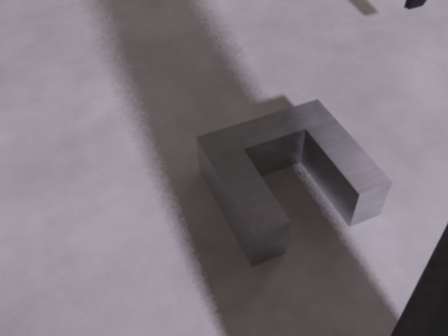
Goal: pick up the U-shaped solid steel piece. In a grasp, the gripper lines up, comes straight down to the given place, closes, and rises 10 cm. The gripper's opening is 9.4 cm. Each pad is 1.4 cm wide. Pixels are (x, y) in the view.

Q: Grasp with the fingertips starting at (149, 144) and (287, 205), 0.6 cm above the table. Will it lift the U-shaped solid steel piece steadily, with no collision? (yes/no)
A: yes
